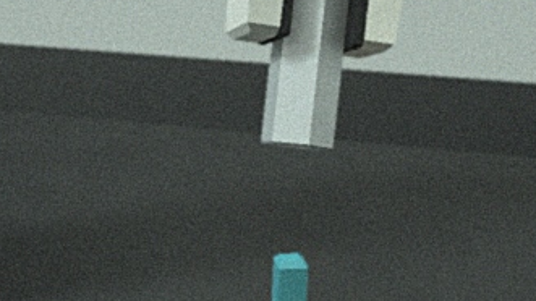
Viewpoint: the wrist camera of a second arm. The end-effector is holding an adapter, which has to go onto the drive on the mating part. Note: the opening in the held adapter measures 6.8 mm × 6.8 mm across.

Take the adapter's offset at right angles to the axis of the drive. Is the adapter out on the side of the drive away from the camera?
No

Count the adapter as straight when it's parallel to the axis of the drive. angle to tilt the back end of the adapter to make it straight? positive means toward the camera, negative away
+20°

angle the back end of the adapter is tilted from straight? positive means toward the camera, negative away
-20°

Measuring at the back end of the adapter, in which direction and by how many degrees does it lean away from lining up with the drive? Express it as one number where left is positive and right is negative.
-4°

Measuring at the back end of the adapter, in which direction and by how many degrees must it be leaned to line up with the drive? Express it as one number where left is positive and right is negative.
+4°

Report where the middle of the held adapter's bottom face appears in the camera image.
(296, 146)

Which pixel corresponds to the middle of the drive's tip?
(290, 257)

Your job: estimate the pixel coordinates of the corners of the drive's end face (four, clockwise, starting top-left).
(276, 252), (300, 252), (305, 261), (281, 262)

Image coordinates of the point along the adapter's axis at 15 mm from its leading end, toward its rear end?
(304, 71)

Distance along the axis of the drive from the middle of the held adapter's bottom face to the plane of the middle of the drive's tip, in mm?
25.9 mm

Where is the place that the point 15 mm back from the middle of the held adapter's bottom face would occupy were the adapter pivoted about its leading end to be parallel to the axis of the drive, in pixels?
(300, 72)

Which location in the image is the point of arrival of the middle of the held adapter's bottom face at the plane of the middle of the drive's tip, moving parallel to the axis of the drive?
(290, 266)

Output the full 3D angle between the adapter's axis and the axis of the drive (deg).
21°
